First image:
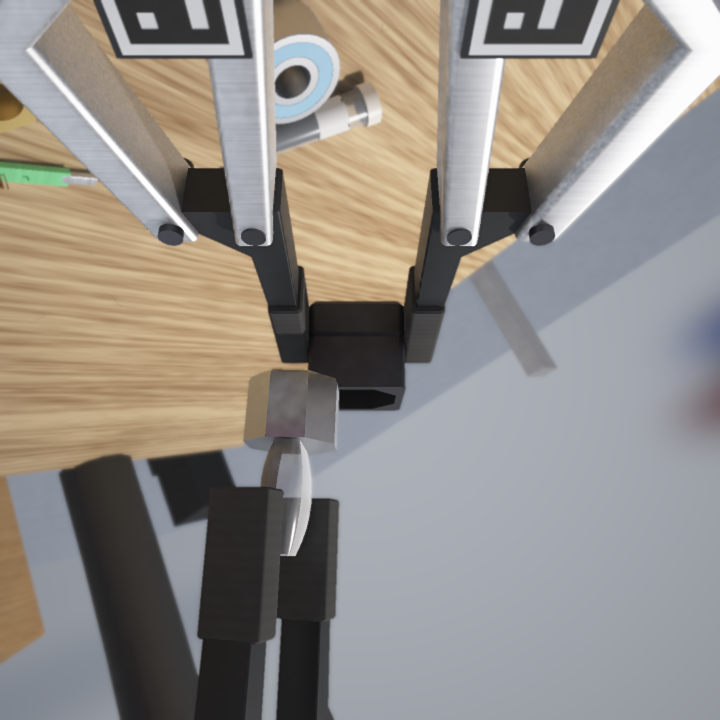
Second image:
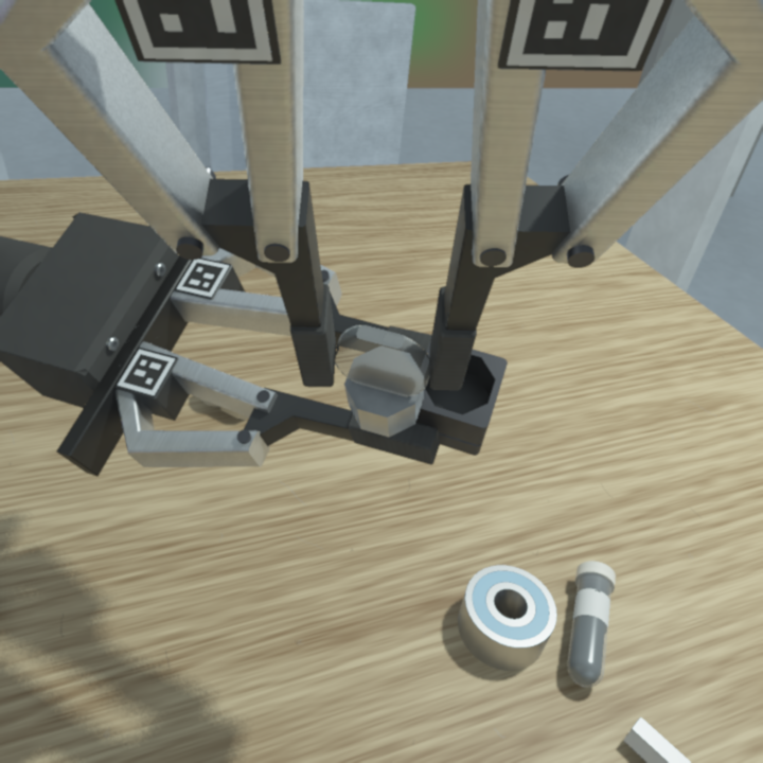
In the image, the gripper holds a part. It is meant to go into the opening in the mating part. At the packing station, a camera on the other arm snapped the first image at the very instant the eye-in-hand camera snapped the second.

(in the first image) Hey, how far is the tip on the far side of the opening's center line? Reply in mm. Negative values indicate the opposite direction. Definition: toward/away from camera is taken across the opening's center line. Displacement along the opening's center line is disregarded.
-17.5
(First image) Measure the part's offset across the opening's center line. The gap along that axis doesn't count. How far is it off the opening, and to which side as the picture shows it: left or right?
15.5 mm to the left
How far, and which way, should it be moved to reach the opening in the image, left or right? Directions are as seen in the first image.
15.5 mm right
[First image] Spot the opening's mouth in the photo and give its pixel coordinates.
(356, 399)
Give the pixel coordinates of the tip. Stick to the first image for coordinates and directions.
(295, 382)
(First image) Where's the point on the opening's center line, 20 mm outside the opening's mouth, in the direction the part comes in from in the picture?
(356, 474)
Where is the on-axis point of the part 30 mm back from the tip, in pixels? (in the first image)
(286, 510)
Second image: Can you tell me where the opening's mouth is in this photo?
(458, 381)
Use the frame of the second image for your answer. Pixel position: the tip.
(386, 403)
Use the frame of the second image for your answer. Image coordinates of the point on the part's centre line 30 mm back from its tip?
(381, 355)
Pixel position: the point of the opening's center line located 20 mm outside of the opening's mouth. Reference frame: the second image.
(465, 347)
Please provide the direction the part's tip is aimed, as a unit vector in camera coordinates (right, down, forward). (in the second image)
[0.05, 0.43, 0.90]
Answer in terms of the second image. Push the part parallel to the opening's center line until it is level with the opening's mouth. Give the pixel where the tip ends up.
(386, 404)
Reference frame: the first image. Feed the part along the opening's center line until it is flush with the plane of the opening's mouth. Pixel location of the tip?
(295, 380)
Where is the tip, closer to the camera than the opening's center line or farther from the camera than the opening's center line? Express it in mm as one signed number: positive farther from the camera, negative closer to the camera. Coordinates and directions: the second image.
-10.0
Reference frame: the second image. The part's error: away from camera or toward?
Toward the camera.
